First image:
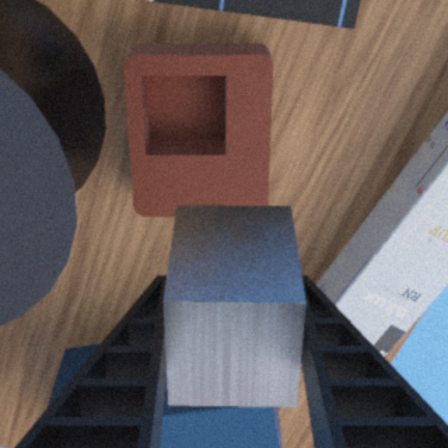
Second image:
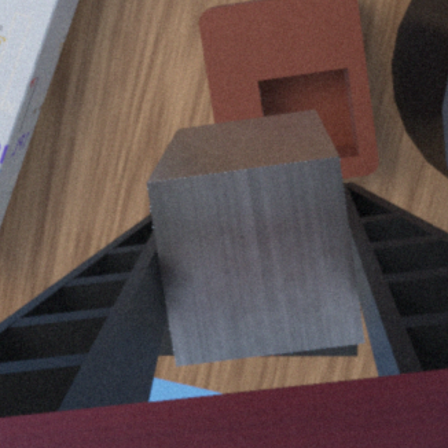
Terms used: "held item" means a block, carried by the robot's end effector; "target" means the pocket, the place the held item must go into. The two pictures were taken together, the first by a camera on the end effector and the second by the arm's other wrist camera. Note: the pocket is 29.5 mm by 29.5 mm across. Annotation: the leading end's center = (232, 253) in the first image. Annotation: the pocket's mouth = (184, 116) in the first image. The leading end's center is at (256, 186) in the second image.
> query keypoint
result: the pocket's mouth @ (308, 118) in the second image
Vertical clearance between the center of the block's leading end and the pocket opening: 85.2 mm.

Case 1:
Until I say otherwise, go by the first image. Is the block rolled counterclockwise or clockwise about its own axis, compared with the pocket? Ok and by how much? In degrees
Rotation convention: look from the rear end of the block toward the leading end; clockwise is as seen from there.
0 degrees
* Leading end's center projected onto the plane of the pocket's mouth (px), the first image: (228, 135)

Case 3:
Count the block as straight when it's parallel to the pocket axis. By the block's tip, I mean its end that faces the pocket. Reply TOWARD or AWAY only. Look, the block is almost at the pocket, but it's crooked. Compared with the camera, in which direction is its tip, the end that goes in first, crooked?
TOWARD

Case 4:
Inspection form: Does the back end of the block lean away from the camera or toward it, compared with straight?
The back end leans 2° away from the camera.
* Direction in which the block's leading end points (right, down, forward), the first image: [0.02, -0.54, 0.84]
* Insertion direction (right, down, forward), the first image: [0.01, -0.51, 0.86]

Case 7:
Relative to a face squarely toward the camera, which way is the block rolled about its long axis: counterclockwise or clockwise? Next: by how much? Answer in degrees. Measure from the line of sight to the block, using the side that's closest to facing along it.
Clockwise, 1 degree

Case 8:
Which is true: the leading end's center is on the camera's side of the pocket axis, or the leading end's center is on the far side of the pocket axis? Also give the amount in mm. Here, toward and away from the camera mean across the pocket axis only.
Far side, 6 mm

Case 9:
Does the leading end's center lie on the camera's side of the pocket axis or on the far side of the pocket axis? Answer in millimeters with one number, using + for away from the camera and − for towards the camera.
6
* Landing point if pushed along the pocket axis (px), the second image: (258, 104)
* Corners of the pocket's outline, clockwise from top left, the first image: (141, 75), (226, 75), (226, 155), (145, 155)
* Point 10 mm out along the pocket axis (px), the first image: (183, 126)
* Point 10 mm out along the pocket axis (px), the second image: (311, 125)
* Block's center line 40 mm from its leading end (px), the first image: (233, 356)

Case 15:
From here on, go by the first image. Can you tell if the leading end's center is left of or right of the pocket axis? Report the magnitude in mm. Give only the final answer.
Right, 16 mm

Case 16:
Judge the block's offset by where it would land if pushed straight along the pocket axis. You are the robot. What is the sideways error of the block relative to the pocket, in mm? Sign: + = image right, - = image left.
+16 mm
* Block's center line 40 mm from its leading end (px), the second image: (256, 262)

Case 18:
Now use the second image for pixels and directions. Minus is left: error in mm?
-17 mm

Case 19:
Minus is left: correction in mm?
17 mm
